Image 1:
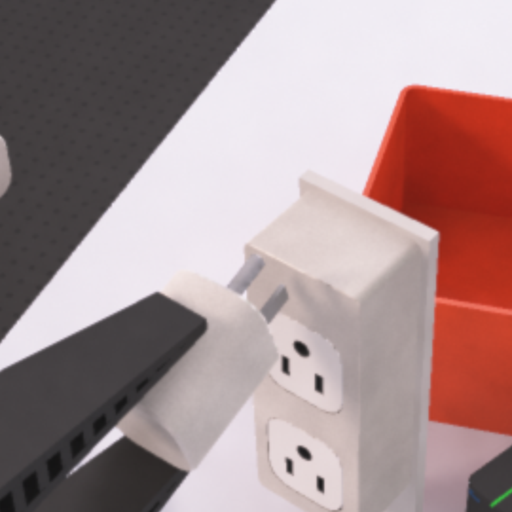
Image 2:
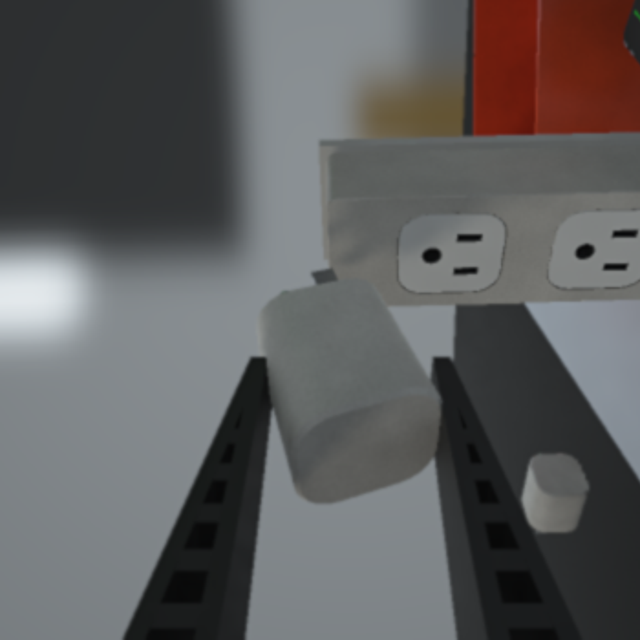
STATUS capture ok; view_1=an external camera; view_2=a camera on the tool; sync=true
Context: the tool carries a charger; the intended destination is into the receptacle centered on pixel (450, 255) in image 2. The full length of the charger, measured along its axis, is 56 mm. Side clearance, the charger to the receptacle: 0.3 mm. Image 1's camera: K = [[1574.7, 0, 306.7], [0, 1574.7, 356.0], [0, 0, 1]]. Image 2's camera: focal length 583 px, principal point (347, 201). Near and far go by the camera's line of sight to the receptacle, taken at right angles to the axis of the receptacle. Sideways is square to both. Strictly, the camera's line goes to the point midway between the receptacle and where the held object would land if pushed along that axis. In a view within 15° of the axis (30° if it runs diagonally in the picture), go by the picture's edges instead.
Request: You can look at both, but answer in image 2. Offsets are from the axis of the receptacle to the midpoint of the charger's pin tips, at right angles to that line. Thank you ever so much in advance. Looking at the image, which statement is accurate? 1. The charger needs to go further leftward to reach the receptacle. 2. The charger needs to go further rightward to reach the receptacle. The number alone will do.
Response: 2

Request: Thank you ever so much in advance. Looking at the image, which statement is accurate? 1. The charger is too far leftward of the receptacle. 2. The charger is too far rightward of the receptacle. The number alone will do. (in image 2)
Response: 1

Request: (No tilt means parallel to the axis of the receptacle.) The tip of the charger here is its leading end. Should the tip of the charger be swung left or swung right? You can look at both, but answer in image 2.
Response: It should be swung right.
